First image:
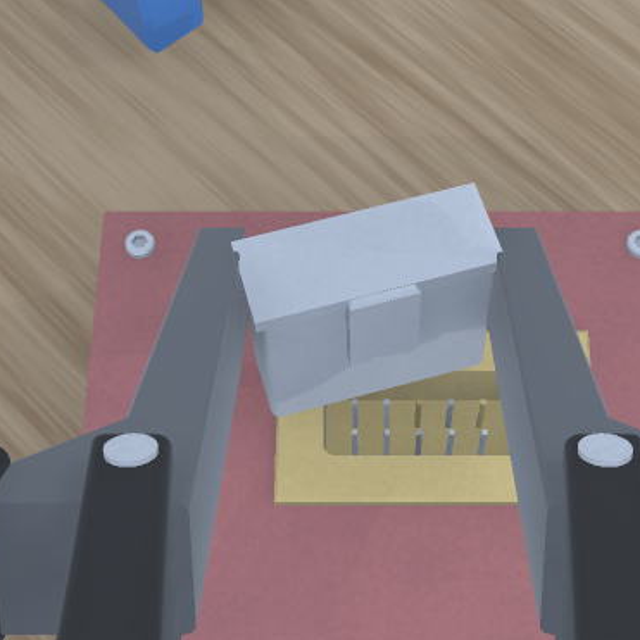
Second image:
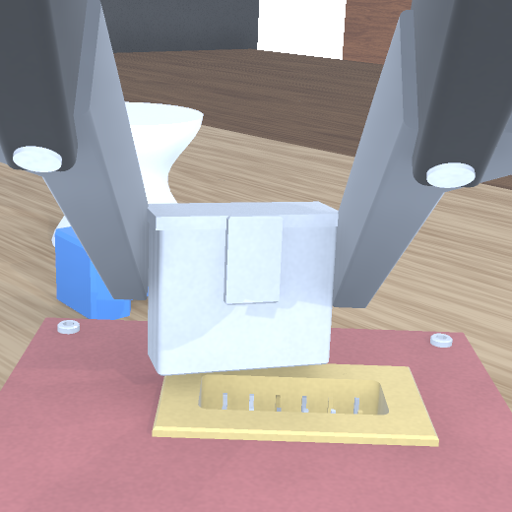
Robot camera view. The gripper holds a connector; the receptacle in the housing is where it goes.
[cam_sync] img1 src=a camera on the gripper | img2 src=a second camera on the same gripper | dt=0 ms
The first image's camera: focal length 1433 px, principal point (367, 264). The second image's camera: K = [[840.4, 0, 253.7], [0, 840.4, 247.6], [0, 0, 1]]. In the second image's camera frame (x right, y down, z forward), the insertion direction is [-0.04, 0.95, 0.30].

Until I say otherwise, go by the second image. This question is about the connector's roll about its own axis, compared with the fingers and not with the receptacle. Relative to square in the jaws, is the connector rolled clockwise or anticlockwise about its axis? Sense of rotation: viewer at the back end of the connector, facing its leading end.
anticlockwise
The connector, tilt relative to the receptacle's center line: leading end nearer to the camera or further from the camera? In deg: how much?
5° nearer
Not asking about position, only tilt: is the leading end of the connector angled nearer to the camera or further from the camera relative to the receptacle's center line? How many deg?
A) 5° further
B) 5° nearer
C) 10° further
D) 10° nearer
B
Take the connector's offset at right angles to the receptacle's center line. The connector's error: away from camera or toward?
Away from the camera.
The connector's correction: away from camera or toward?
Toward the camera.
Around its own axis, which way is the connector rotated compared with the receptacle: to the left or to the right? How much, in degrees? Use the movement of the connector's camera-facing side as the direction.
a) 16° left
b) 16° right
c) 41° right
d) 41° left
b
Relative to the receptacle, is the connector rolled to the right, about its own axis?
yes
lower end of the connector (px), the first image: (368, 355)
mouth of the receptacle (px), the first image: (435, 412)
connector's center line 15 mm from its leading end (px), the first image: (368, 295)
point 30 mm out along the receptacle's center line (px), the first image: (447, 310)
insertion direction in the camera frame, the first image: [0.00, 0.47, 0.88]
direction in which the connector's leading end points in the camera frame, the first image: [0.00, 0.54, 0.84]
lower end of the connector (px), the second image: (237, 358)
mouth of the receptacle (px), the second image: (292, 393)
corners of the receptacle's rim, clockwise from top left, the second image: (201, 374), (379, 380), (390, 415), (197, 408)
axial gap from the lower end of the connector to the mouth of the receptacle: 2.5 mm
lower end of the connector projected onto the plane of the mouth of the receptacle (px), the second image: (237, 372)
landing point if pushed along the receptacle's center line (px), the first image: (368, 363)
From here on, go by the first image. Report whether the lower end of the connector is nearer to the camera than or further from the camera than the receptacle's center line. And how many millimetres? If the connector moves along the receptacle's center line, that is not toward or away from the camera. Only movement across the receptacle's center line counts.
6.3 mm further
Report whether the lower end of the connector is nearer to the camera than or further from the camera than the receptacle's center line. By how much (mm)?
6.3 mm further
